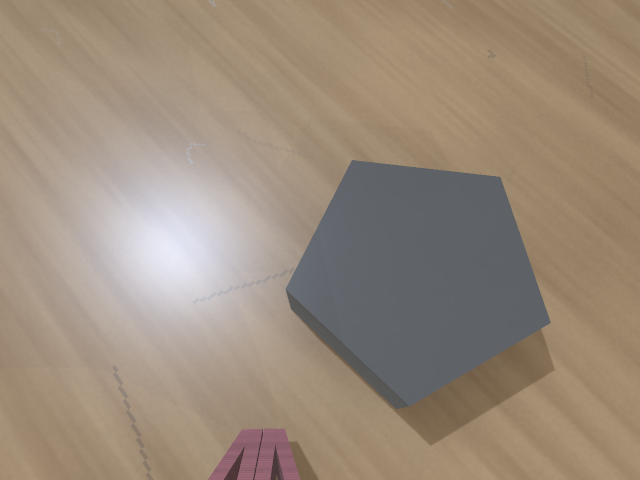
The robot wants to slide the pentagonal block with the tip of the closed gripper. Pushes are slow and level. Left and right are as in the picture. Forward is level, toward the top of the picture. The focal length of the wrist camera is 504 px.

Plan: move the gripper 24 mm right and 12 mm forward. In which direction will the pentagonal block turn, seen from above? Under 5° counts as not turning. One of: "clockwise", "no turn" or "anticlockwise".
anticlockwise

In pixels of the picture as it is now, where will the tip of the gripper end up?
(400, 369)

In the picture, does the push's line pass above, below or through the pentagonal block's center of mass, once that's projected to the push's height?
Below it
